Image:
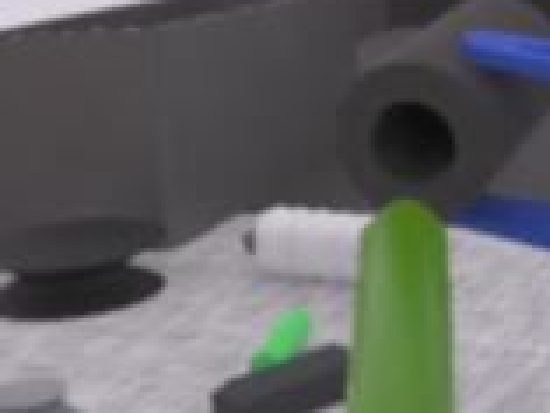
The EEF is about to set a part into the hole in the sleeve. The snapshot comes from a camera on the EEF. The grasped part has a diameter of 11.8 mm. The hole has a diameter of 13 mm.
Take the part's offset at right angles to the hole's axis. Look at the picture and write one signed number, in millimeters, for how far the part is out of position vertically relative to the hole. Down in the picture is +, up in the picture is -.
+8.0 mm

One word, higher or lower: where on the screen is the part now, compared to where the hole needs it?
lower

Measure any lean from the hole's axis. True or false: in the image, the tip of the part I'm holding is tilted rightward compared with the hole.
False

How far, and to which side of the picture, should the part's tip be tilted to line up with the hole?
19° to the right

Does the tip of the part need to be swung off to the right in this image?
Yes.

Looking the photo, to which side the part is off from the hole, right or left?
Right
